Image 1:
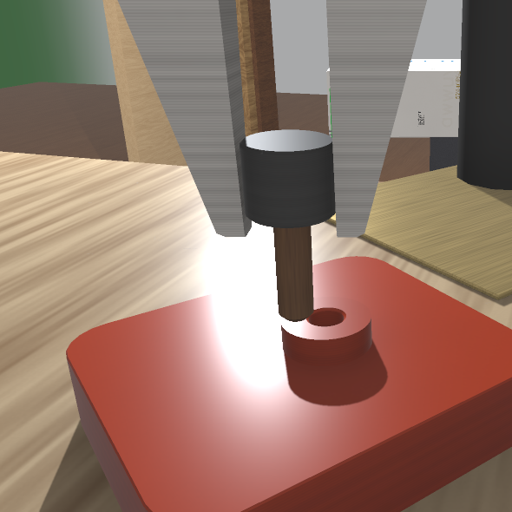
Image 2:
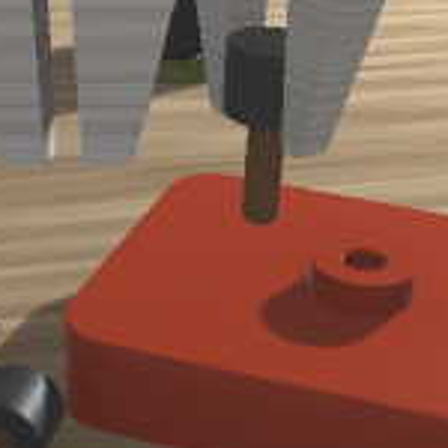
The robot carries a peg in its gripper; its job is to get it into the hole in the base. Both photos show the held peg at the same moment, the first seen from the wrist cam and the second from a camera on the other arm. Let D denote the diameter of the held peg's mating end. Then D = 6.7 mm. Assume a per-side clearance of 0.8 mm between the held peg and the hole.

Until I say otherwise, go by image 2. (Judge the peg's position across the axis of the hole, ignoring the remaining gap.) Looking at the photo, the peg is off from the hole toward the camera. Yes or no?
Yes
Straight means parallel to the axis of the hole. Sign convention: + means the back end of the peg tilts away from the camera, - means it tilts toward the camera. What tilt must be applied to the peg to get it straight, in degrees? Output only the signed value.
+2
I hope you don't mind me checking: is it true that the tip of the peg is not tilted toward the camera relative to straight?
Yes
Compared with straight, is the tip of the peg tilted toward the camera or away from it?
The tip is tilted 2° away from the camera.
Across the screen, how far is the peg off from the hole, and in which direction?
20 mm to the left
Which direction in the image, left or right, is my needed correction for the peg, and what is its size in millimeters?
Right, 20 mm
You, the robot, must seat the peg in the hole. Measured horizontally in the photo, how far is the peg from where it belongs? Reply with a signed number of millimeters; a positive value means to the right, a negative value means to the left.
-20 mm
